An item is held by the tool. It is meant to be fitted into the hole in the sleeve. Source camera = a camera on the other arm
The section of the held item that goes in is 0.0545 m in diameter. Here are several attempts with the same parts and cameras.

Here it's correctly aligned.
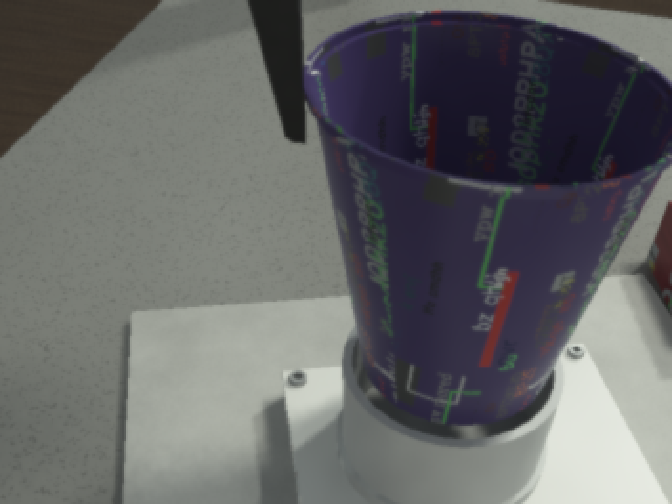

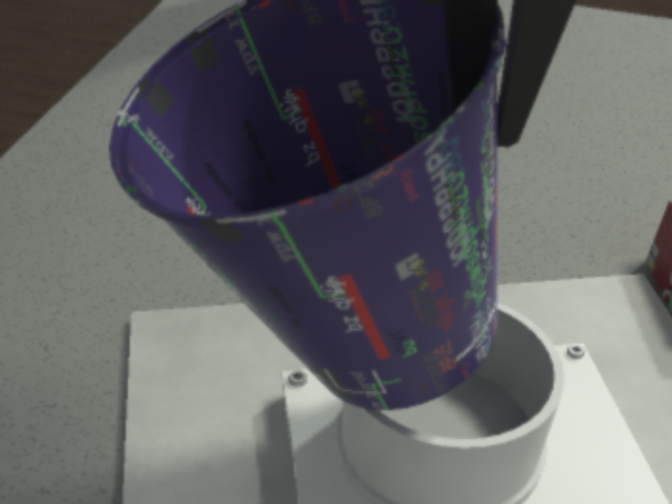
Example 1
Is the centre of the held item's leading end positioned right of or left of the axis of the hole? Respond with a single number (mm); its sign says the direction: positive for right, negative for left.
-16
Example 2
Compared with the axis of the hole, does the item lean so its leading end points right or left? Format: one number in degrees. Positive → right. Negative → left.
+18
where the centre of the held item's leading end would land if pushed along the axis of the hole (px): (400,356)

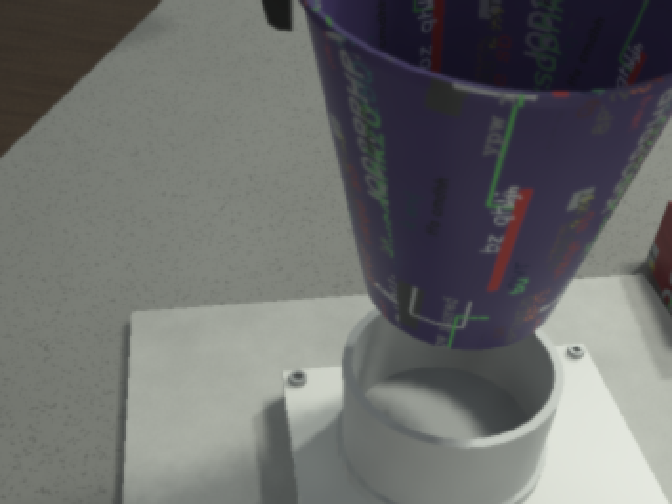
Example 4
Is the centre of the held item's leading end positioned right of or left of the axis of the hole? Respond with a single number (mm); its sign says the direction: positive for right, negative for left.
-2
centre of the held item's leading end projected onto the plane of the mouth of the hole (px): (451,344)

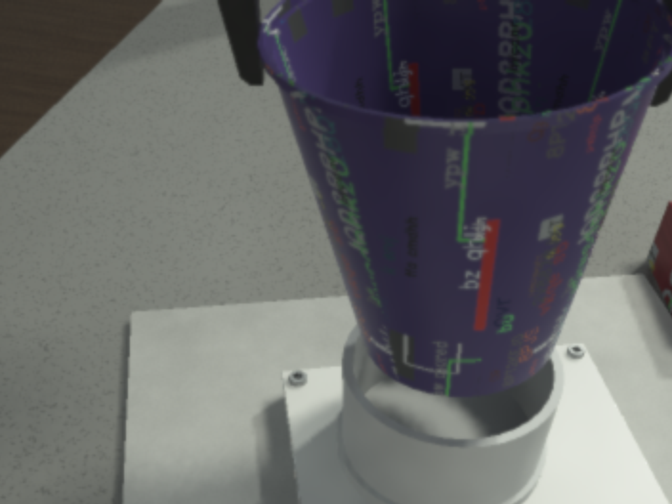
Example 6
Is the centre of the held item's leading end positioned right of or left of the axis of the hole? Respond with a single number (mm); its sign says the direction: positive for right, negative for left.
0
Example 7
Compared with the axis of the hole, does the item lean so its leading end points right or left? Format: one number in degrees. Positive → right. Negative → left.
+6
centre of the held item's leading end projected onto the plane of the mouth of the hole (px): (453,364)

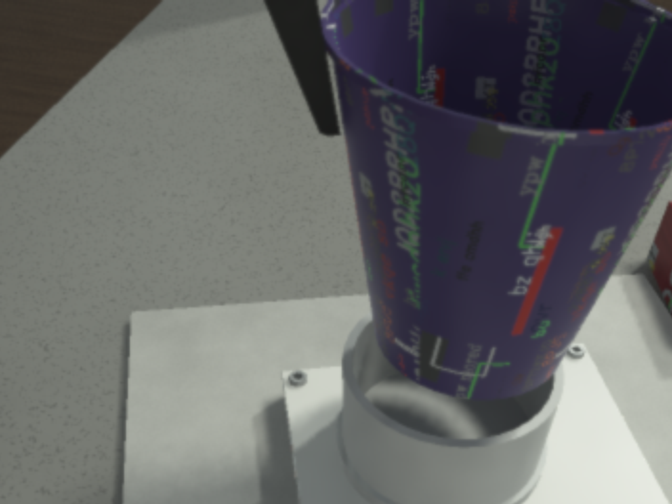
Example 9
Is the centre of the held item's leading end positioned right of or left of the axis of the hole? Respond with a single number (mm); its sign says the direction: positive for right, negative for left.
+3
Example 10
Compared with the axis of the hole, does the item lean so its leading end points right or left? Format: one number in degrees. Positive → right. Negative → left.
0
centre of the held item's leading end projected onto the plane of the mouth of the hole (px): (464,361)
